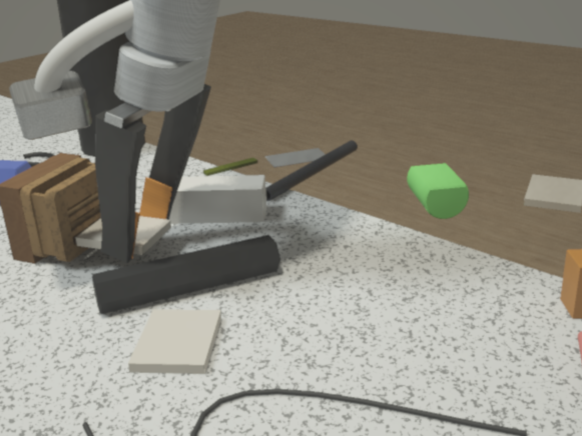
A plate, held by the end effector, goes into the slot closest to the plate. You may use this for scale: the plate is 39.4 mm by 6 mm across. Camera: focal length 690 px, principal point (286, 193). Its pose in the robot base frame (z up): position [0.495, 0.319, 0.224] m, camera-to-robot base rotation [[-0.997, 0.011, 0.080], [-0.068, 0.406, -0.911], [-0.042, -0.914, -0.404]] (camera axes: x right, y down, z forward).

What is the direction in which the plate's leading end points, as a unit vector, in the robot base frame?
[0.96, -0.26, 0.00]

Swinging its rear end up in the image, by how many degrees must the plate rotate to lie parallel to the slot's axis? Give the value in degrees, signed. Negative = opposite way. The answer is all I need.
-1.7

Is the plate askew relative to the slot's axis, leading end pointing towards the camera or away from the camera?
Towards

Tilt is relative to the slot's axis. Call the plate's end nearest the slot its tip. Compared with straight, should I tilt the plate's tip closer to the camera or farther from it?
Farther from the camera.

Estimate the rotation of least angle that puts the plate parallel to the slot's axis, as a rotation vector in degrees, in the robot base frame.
[0, 0, -3]

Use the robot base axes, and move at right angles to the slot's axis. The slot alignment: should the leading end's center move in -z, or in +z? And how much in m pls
0.0000 m

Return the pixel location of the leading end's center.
(93, 228)

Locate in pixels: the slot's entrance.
(92, 228)

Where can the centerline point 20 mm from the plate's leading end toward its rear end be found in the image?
(118, 231)

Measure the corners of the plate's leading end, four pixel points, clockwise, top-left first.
(75, 237), (108, 212), (109, 220), (76, 245)

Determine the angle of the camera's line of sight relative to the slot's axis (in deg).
53.4

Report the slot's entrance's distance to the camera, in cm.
49.1 cm

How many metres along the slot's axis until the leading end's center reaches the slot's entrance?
0.0013 m

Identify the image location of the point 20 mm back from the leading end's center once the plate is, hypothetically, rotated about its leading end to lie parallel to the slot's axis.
(117, 232)

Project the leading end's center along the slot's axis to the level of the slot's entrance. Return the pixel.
(91, 228)

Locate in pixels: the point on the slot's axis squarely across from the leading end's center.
(93, 228)
